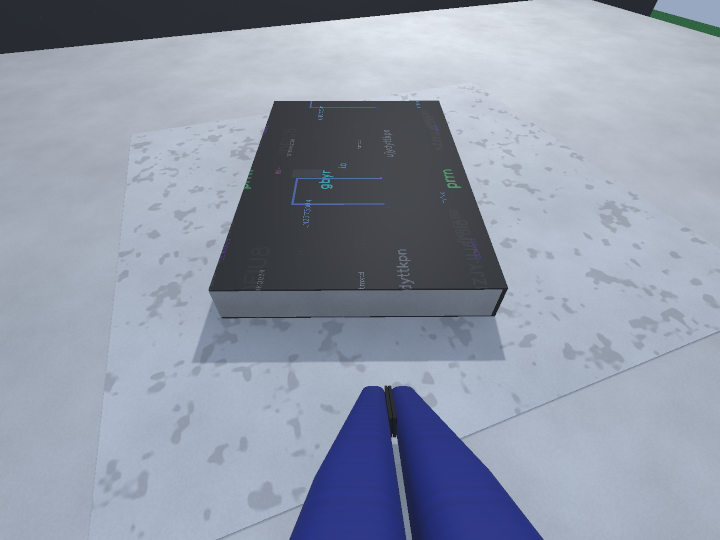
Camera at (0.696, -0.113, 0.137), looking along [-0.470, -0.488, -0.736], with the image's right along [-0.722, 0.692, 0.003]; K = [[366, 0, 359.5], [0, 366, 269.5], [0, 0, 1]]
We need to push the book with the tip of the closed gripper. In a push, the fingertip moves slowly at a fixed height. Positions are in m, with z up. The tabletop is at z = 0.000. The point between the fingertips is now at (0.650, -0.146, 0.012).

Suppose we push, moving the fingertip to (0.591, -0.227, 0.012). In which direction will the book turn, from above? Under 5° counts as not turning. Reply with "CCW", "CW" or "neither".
neither

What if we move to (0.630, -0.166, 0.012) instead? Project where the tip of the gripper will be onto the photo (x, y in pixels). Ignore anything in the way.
(385, 327)

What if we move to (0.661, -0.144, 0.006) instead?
(370, 426)

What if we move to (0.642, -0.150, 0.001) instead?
(391, 385)
